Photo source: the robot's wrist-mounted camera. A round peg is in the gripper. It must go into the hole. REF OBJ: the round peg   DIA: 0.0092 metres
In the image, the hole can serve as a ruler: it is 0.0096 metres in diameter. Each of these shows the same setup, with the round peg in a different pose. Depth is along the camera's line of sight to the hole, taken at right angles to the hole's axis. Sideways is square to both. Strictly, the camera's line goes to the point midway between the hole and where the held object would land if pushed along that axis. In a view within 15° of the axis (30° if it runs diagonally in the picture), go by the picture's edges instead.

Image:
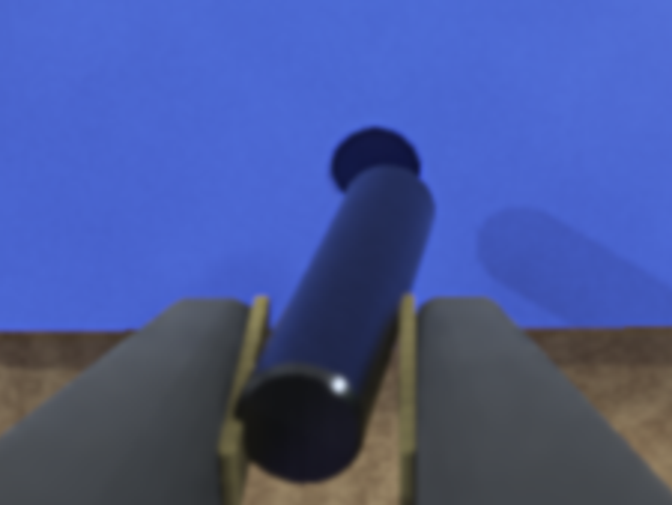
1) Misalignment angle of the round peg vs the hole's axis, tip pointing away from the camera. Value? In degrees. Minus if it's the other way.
1
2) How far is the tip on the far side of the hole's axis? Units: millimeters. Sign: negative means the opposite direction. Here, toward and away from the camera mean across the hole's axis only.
-0.1
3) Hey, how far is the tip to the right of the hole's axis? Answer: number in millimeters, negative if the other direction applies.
1.6
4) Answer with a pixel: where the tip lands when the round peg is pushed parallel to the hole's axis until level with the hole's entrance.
(391, 173)
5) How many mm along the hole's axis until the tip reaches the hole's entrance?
11.1 mm

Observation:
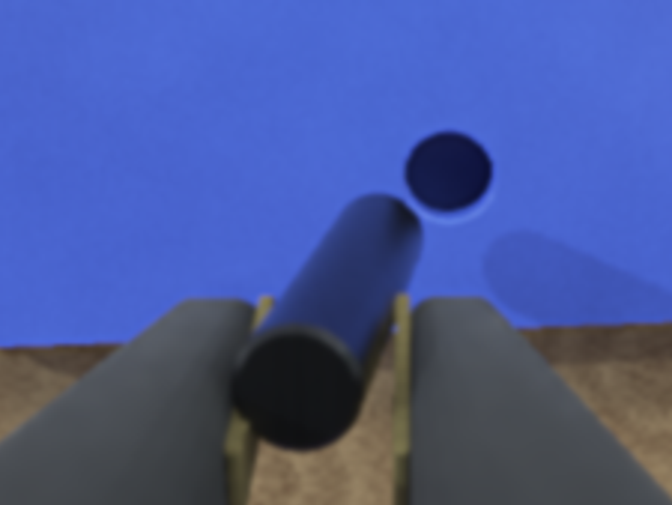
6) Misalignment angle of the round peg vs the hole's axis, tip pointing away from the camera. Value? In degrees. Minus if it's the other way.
8
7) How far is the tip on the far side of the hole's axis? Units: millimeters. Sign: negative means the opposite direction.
2.0
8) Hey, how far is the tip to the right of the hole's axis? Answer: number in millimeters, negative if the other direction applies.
-7.2
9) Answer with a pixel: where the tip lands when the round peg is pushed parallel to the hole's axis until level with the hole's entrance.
(381, 195)
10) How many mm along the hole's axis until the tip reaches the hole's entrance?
12.6 mm

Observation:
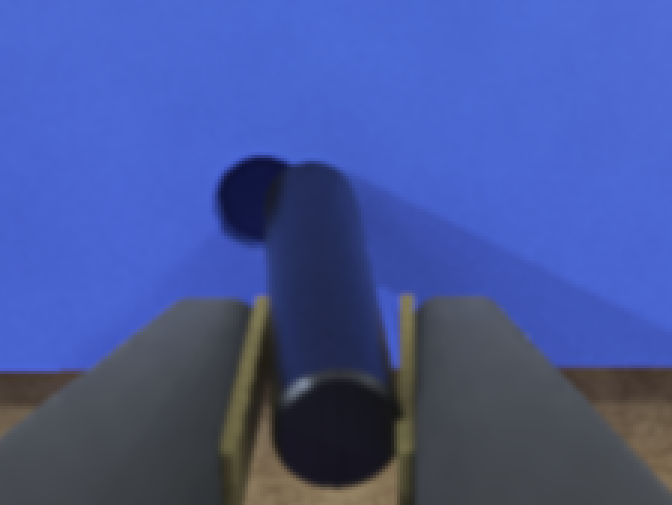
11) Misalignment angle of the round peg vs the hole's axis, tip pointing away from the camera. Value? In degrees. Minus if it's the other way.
2
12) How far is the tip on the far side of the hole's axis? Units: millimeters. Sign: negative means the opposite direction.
-1.4
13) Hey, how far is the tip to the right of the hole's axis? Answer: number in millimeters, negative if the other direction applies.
4.4
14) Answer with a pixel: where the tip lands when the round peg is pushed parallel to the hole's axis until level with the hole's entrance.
(311, 202)
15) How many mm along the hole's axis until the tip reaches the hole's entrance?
0.8 mm

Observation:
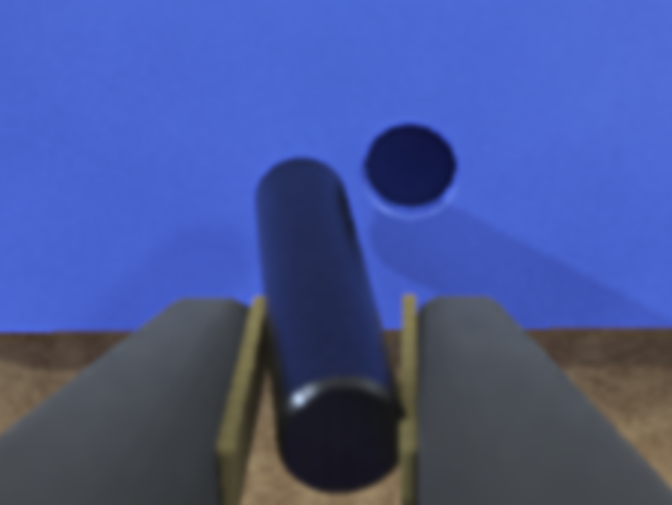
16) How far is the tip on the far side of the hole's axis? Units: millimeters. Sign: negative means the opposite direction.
1.4
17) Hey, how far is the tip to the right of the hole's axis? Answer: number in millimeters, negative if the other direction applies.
-10.6
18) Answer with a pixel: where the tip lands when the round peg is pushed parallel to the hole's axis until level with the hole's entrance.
(306, 173)
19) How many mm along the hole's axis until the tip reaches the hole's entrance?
8.3 mm

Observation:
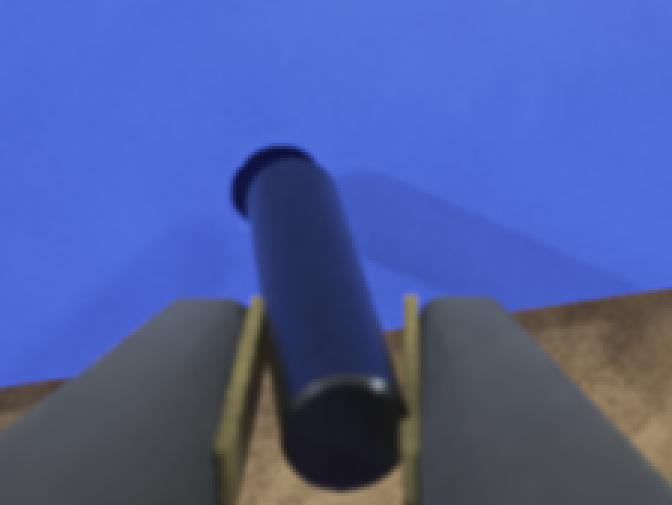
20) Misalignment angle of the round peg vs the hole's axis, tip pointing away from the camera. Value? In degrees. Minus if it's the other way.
7
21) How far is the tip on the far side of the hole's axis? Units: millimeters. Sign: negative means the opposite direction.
-1.5
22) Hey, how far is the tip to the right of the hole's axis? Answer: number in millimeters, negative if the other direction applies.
0.8
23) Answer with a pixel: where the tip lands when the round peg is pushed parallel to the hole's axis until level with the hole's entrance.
(279, 176)
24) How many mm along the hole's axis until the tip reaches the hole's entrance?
6.9 mm

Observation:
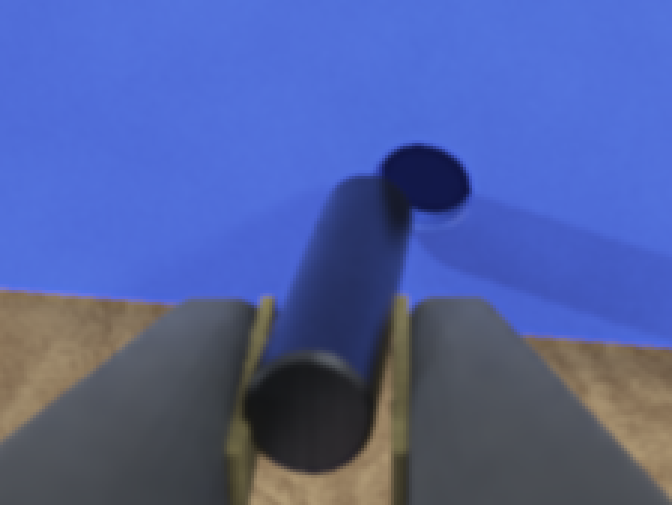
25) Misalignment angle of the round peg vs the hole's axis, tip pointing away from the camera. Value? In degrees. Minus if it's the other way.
20
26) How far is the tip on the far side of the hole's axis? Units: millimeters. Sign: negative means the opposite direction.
1.8
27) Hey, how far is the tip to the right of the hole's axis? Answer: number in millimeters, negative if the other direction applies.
-4.3
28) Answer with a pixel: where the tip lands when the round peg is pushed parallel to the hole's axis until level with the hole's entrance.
(377, 188)
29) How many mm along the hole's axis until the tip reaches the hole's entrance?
5.4 mm

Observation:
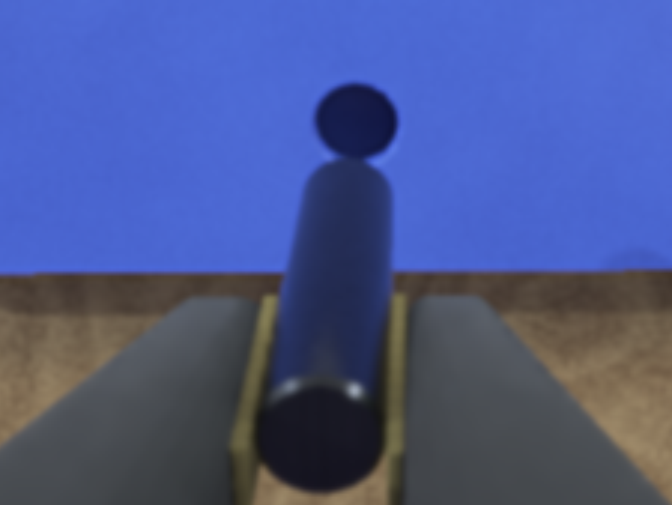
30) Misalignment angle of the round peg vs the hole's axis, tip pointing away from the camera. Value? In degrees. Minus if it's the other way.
0
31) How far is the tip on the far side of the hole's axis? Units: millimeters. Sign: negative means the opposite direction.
0.0
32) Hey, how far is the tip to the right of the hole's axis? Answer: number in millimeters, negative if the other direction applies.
0.0
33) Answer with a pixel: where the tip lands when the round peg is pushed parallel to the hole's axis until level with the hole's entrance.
(356, 126)
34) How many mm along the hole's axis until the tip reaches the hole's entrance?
25.4 mm

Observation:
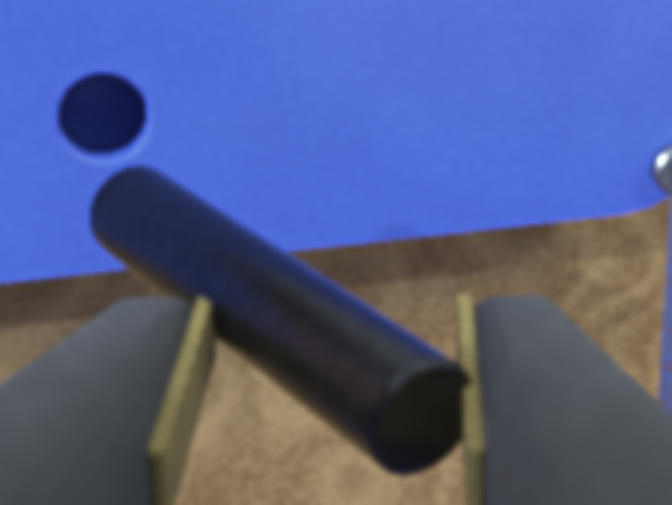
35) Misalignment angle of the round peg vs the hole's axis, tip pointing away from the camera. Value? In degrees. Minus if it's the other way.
-5
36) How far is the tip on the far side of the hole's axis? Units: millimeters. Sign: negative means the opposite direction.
2.0
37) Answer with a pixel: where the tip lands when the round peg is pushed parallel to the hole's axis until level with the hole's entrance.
(109, 135)
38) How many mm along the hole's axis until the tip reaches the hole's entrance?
23.9 mm
